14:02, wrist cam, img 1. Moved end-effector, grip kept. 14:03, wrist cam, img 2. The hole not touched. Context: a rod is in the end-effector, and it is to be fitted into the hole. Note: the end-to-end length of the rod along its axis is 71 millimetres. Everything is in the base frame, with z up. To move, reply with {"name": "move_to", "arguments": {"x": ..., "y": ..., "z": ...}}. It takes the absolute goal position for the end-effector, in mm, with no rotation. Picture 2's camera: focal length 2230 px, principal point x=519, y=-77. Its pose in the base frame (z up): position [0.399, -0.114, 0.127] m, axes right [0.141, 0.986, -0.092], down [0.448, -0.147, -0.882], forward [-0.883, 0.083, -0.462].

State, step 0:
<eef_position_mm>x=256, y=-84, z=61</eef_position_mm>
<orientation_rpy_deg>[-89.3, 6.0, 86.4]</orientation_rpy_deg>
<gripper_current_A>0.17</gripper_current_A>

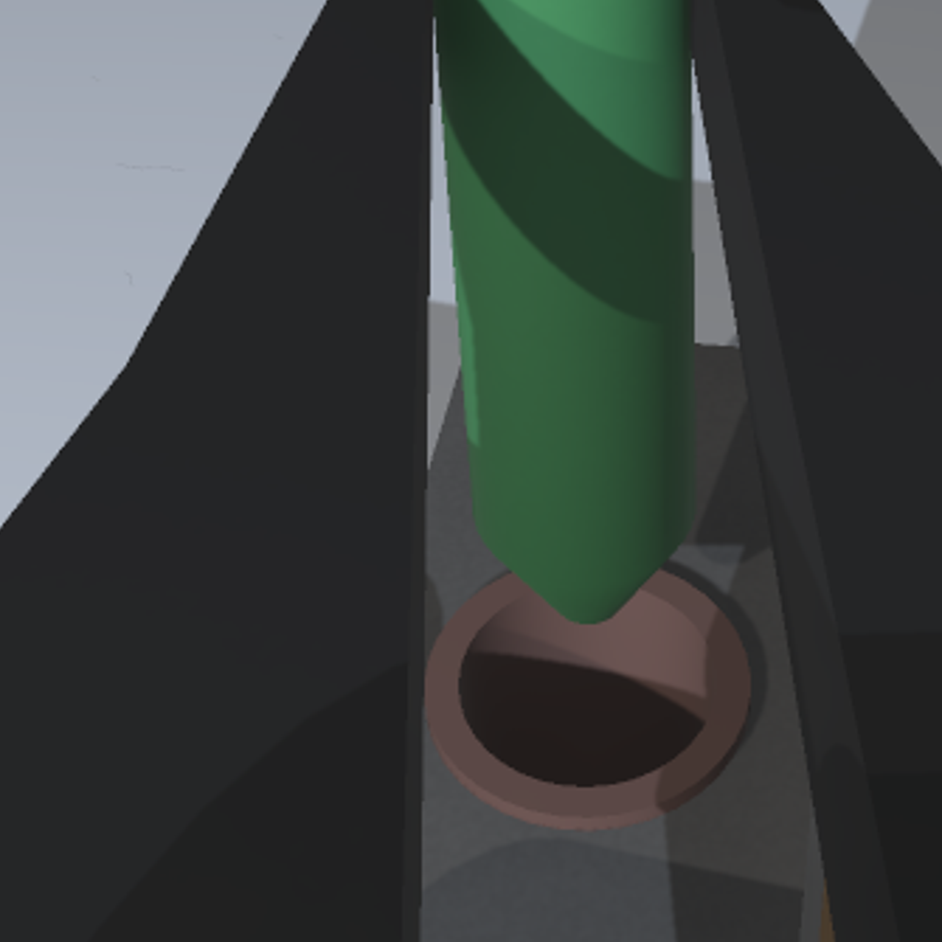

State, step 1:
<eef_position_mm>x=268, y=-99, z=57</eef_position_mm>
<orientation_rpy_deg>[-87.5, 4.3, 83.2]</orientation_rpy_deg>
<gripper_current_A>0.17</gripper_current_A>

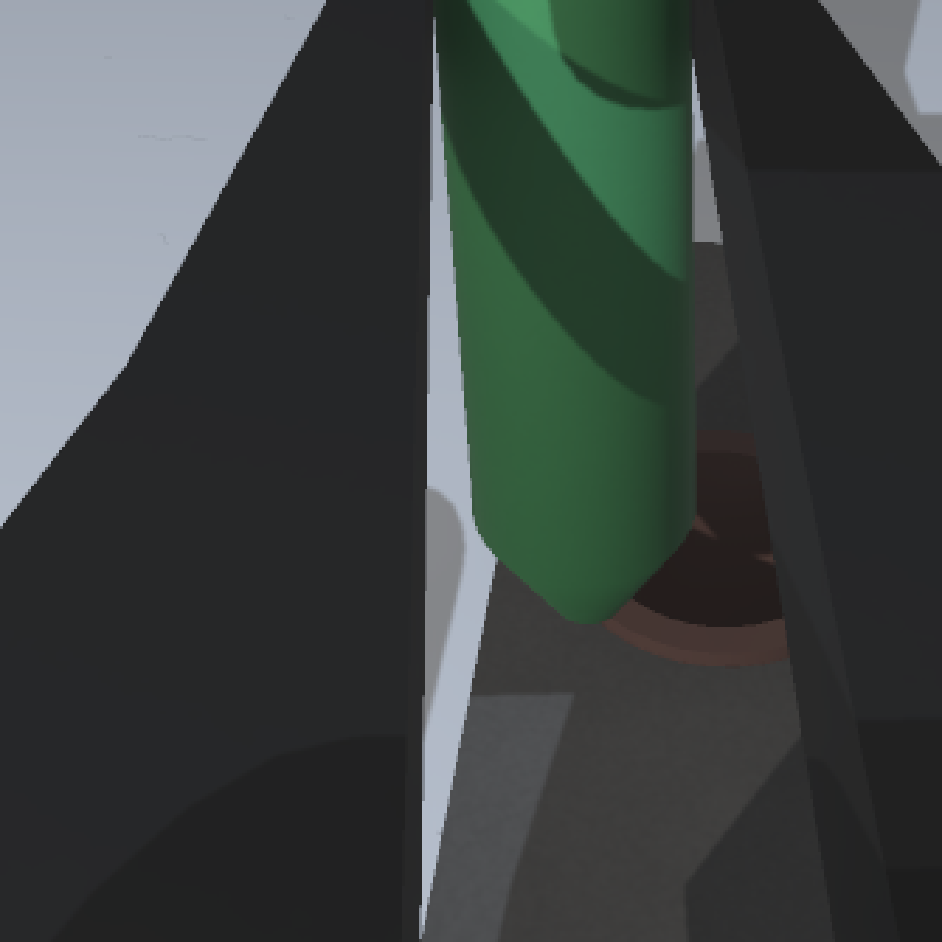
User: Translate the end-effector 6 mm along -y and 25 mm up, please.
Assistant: {"name": "move_to", "arguments": {"x": 268, "y": -105, "z": 82}}
